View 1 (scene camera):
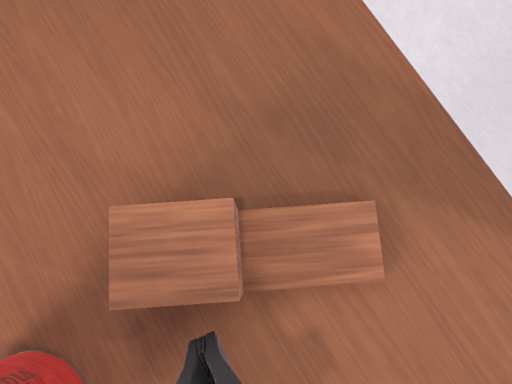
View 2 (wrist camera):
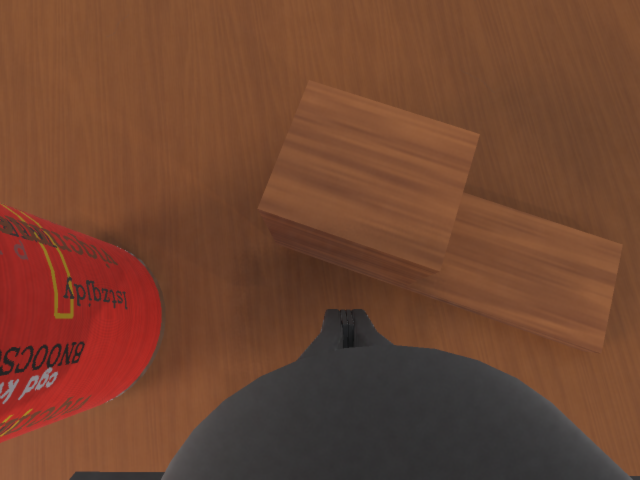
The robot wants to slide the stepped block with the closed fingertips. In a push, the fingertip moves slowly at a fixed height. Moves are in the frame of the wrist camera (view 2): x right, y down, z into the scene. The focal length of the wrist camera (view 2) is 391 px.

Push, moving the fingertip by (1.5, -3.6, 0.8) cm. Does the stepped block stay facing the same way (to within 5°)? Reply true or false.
true

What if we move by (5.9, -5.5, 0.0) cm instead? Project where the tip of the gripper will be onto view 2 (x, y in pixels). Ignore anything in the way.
(497, 195)

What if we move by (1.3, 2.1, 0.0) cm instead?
(379, 392)
